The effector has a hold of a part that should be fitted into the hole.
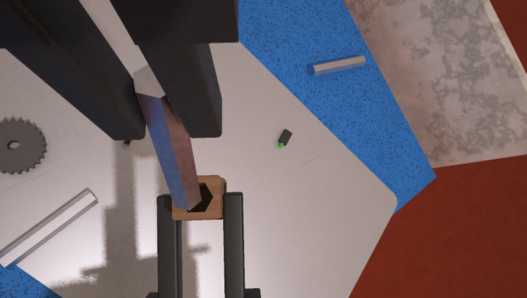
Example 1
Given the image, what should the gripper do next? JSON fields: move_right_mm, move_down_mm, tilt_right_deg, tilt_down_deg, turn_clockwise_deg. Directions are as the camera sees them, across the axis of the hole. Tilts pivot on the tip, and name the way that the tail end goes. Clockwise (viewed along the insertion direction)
{"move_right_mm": 3.9, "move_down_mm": 0.1, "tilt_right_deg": -1, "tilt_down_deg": 23, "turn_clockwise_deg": -17}
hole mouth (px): (196, 197)
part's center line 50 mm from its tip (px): (175, 153)
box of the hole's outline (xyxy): [180, 182, 212, 212]
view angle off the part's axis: 26 degrees
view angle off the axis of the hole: 8 degrees
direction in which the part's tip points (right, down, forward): [-0.06, 0.53, 0.85]
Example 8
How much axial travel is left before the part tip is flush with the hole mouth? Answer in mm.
Can't tell exactly from nearly end-on: roughly 5 to 31 mm. A look from the side would settle it.
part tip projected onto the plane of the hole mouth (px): (190, 197)
